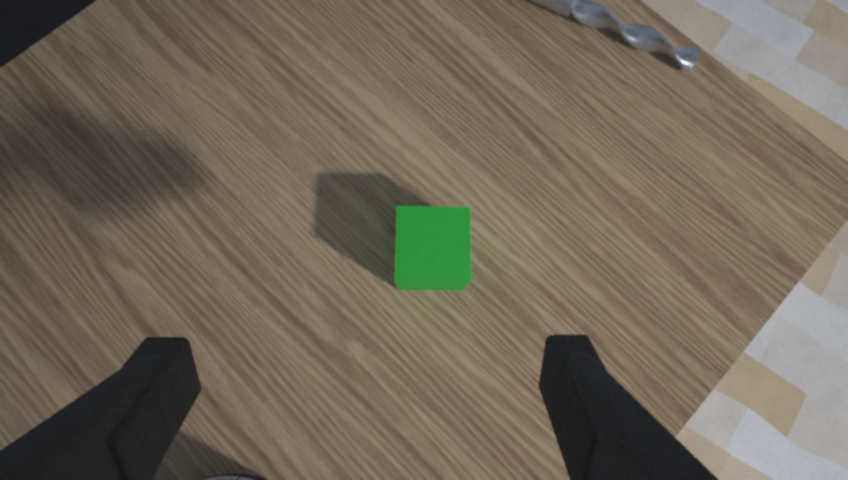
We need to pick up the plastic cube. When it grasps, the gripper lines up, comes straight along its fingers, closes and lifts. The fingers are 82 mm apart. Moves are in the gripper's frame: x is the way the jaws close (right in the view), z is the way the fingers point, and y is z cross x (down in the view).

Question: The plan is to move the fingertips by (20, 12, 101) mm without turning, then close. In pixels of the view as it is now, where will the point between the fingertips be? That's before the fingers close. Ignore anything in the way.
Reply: (433, 230)

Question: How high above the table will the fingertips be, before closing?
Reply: 21 mm

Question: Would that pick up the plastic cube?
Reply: Yes

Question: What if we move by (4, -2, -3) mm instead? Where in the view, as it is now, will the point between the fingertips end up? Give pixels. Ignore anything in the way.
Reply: (384, 363)

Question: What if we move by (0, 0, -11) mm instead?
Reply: (366, 397)

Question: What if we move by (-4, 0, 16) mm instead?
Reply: (362, 321)
